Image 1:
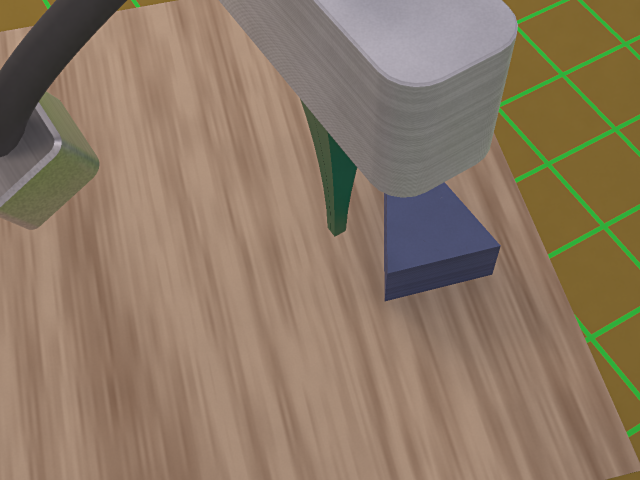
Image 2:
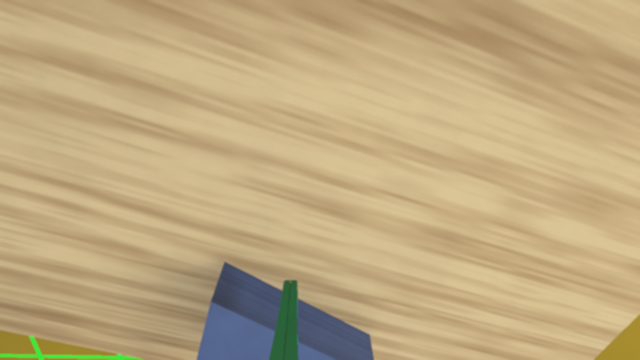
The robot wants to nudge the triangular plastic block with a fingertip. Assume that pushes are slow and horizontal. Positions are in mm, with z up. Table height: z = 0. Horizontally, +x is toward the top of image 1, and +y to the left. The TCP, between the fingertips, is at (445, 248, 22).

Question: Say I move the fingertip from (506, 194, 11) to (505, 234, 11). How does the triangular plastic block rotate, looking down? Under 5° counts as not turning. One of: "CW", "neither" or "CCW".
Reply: CCW
